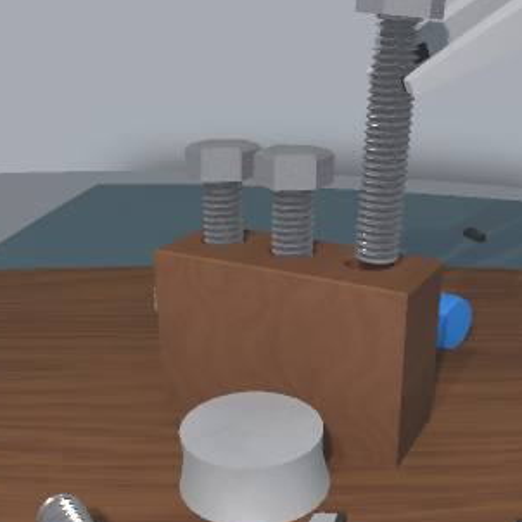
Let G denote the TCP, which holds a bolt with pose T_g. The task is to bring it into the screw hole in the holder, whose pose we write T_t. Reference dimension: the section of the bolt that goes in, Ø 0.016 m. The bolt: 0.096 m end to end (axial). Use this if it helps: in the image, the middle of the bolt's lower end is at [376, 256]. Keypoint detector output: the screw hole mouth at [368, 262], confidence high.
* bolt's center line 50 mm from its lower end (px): [389, 116]
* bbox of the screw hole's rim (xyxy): [344, 255, 391, 269]
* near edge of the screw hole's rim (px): [367, 269]
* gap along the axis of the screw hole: 2.3 mm
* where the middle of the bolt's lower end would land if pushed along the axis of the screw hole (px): [376, 263]
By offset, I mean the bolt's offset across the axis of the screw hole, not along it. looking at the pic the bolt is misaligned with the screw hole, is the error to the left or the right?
to the right
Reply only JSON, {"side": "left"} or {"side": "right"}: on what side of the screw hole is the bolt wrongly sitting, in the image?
{"side": "right"}
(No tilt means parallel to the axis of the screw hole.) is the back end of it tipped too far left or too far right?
right
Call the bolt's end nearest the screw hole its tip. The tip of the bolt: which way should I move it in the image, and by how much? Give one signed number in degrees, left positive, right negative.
-2°
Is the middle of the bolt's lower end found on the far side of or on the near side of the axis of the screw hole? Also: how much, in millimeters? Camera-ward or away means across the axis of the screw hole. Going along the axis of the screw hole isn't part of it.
near side, 0.5 mm
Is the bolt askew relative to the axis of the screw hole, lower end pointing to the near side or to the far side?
far side
